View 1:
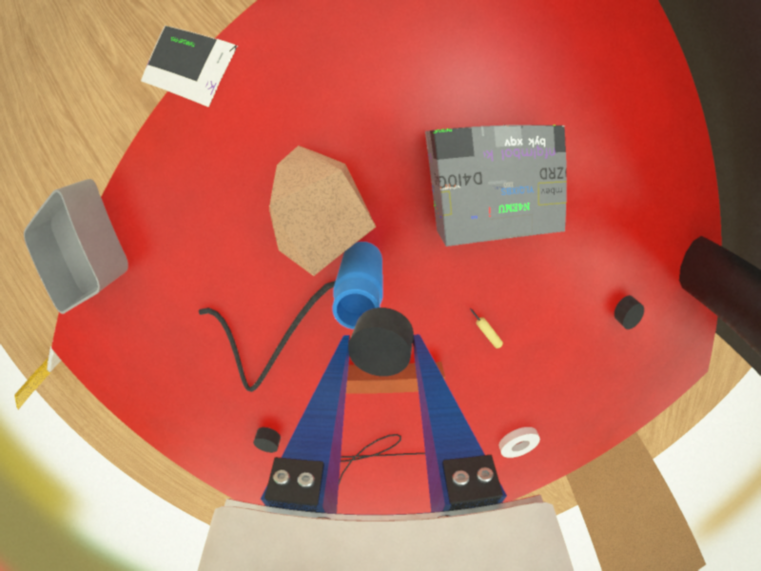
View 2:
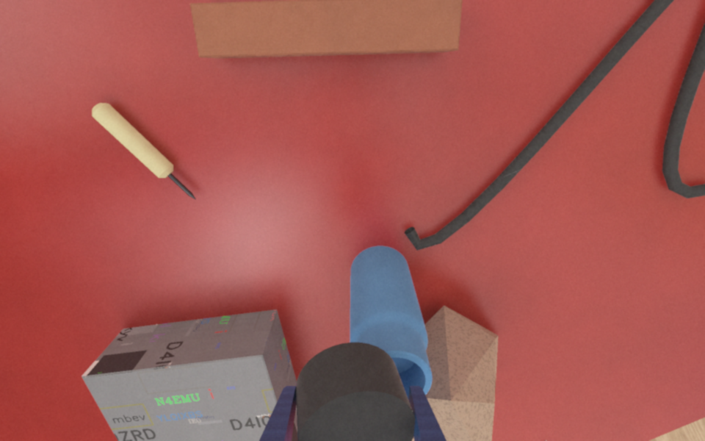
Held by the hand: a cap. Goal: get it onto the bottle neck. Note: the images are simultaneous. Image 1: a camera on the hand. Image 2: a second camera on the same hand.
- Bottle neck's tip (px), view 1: (355, 310)
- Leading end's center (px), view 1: (384, 331)
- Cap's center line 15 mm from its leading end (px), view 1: (380, 347)
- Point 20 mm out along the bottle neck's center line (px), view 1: (353, 330)
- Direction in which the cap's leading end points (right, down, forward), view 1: [0.16, -0.44, 0.88]
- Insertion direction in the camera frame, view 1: [-0.01, -0.44, 0.90]
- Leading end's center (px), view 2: (347, 382)
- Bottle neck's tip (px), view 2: (393, 382)
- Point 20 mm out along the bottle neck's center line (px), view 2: (400, 432)
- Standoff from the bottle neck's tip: 9 mm
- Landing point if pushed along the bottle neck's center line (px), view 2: (347, 362)
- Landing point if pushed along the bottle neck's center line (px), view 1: (384, 323)
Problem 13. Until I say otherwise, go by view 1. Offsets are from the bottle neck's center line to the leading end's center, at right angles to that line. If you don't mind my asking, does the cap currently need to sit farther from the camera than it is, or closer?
closer
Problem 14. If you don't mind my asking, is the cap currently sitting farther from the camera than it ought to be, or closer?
farther
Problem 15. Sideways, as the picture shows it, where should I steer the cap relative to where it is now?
Further left
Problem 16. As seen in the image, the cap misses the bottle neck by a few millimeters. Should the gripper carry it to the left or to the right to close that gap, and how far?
To the left, 17 mm
